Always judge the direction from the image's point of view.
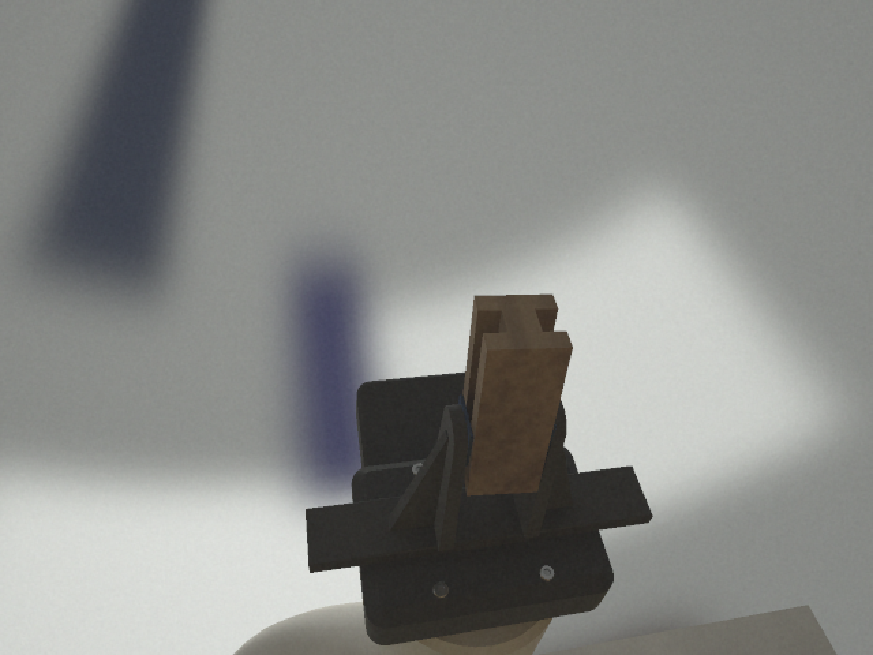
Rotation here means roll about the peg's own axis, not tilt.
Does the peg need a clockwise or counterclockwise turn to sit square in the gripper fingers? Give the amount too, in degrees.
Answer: 5 deg counterclockwise
